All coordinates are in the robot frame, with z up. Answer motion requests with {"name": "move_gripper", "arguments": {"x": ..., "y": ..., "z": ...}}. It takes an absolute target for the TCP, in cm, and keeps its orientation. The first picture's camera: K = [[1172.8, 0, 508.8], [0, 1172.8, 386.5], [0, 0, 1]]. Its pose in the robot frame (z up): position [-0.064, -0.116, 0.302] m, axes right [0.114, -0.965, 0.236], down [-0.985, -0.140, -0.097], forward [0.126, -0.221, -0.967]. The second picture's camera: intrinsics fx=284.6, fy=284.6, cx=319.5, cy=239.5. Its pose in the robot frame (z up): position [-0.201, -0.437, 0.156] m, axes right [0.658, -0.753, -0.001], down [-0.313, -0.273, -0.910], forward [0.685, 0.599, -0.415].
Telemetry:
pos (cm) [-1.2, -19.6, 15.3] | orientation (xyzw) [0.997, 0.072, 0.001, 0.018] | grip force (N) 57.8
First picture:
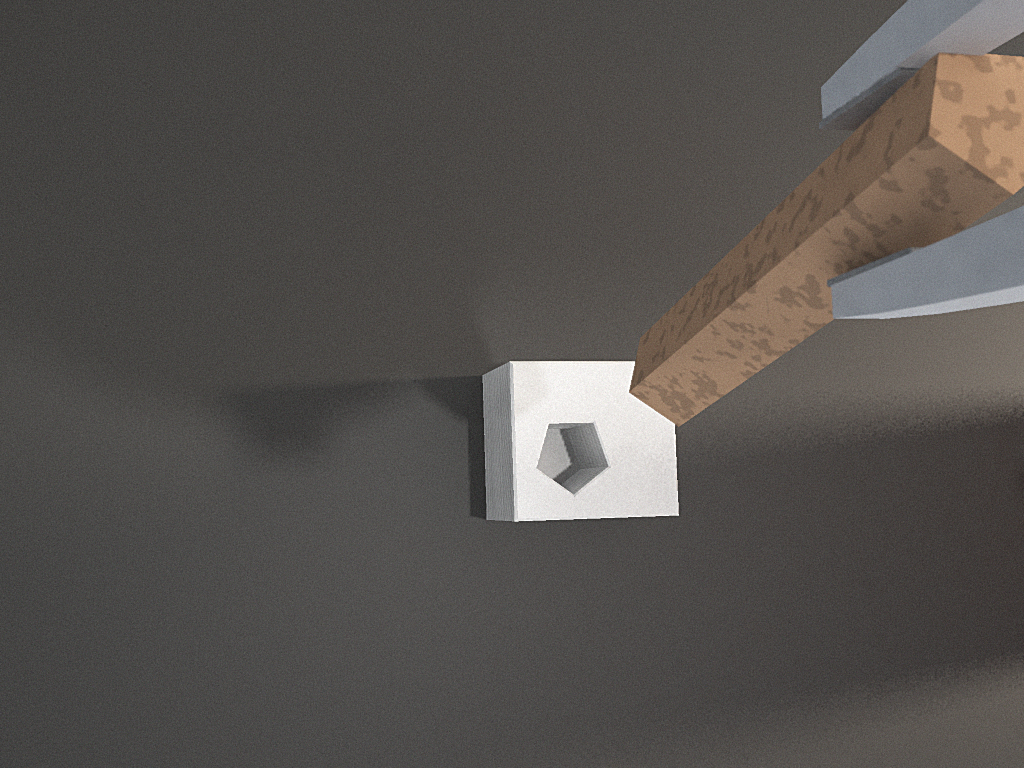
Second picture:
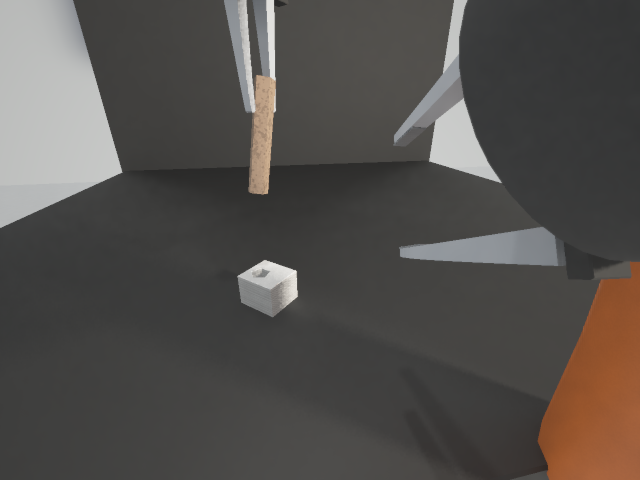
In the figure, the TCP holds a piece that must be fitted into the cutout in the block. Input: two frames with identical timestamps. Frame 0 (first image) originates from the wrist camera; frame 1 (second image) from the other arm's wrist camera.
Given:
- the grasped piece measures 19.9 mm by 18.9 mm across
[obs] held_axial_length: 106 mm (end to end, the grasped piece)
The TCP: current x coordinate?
-1.2 cm
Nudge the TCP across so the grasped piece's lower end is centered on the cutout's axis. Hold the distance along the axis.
{"name": "move_gripper", "arguments": {"x": -2.4, "y": -20.2, "z": 15.3}}
